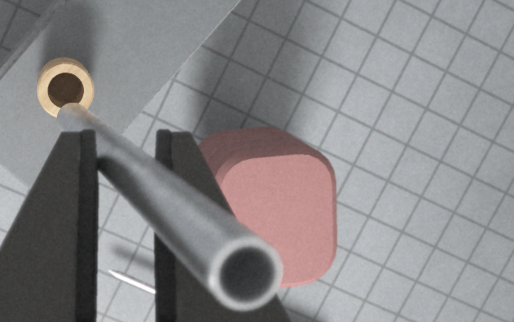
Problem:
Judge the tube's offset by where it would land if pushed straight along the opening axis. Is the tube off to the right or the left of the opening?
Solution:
It's off to the right.

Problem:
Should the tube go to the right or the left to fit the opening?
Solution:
It should go to the left.

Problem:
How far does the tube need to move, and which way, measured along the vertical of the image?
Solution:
2.9 mm toward the top

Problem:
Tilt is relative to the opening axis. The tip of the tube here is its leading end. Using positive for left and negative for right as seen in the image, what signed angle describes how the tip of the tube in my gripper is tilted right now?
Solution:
6.4°

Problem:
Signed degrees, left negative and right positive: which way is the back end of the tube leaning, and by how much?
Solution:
+6.4°

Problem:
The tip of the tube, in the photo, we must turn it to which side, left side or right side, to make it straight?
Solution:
right
